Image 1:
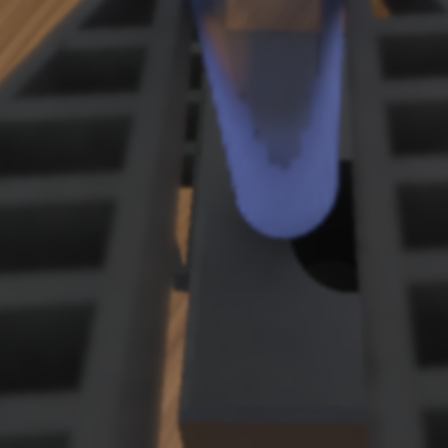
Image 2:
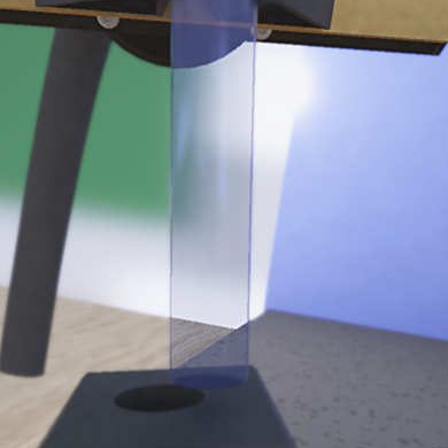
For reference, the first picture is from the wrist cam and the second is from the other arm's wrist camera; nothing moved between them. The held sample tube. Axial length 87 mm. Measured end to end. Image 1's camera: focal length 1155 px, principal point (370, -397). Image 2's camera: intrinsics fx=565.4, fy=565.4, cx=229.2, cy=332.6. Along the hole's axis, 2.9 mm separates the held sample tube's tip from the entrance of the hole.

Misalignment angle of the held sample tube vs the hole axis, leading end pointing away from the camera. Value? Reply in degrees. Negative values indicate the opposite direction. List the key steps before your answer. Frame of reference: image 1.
If it were straight, the held sample tube would be seen about 18° from end-on
It's seen about 14° from end-on
Its tail end leans 18 - 14 = 4° toward the camera, so its leading end points away from the camera
Answer: 4
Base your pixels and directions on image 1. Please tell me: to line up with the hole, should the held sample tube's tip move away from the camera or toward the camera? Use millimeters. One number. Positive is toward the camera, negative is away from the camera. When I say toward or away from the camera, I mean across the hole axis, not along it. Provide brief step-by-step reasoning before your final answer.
Image 1: leading end at (285, 182), hole at (349, 223)
Image 2: leading end at (208, 381), hole at (159, 397)
Let g be the gap along the axis, d the offset away from image 1's camera, and s the offset to the right in image 1
s ≈ -7.3 mm
In image 1 it looks 2.2 mm out along the axis: 0.28 g + 0.96 d + 0.09 s = 2.2
In image 2 it looks 1.8 mm out along the axis: 0.95 g - 0.29 d + 0.05 s = 1.8
Solving: g = 2.9 mm, d = 2.1 mm
Answer: 2.1
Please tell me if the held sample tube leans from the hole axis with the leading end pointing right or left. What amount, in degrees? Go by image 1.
right, 2°
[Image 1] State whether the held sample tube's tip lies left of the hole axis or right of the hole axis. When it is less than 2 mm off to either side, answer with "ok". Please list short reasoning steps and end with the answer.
Leading end at (285, 182), hole at (349, 223)
Gap along the axis ≈ 2.9 mm
Pushed straight in, it lands at (285, 191)
Its miss has a component of 68.7 px left
Scale that way ≈ 9.41 px/mm
Offset = 68.7 / 9.41 = 7.3 mm
Answer: left
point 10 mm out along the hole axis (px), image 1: (356, 192)
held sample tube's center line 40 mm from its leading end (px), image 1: (273, 46)
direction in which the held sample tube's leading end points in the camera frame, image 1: [-0.03, 0.65, 0.76]
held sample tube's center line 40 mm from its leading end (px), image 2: (213, 76)
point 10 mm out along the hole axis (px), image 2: (156, 328)
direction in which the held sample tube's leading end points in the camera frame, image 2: [-0.02, 0.99, 0.13]
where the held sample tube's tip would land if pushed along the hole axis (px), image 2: (209, 401)
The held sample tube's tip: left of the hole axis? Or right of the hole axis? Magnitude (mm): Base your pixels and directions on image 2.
right, 6.9 mm
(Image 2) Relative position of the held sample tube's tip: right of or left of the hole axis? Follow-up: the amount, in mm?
right, 6.9 mm
